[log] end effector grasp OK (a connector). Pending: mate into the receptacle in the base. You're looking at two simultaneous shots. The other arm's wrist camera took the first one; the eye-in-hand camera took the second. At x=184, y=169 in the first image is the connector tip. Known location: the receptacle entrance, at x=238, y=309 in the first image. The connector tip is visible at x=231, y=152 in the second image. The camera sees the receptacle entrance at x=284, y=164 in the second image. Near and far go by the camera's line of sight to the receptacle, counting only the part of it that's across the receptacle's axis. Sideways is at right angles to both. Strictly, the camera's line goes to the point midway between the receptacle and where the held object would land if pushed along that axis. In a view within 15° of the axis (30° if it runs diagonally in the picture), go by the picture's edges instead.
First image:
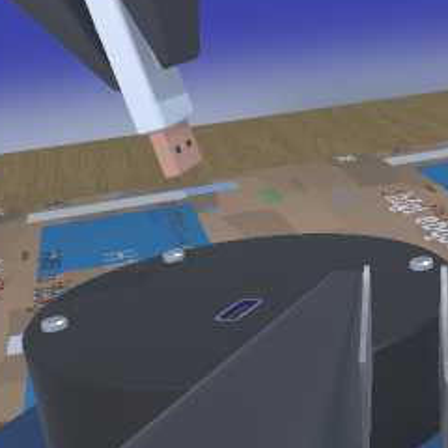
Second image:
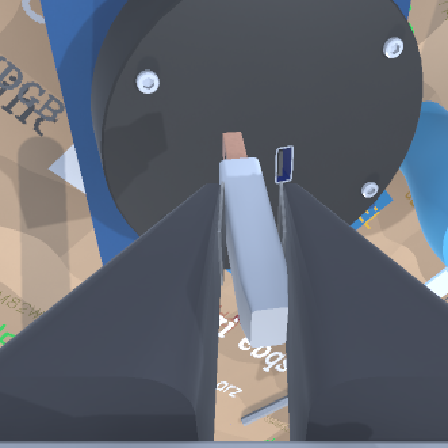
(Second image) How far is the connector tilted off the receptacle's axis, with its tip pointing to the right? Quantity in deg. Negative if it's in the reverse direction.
11
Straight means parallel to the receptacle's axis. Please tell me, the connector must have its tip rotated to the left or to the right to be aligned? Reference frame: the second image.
To the left.
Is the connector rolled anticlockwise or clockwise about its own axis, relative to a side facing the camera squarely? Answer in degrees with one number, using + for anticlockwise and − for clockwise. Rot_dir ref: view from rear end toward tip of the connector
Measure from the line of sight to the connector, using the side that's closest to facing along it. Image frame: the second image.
-10
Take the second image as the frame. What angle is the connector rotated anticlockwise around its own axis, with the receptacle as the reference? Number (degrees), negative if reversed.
0
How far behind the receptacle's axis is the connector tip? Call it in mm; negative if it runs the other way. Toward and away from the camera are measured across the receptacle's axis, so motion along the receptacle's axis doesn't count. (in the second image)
-35
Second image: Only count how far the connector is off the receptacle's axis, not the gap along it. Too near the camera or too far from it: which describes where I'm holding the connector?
Too near the camera.
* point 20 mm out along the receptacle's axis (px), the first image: x=225, y=228
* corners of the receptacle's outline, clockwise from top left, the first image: x=216, y=318, x=242, y=300, x=260, y=300, x=234, y=319
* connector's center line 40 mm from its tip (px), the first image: x=124, y=12
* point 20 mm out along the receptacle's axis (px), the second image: x=308, y=199
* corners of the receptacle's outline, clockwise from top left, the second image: x=277, y=149, x=292, y=147, x=290, y=179, x=276, y=182
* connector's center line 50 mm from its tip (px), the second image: x=267, y=316
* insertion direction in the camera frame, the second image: [-0.32, -0.60, 0.73]
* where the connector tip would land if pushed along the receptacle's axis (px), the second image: x=203, y=104
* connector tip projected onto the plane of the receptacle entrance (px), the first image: x=202, y=271
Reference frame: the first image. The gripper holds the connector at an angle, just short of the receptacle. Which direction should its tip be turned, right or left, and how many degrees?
Left, 11 degrees
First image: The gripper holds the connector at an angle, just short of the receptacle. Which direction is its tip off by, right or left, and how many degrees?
Right, 11 degrees
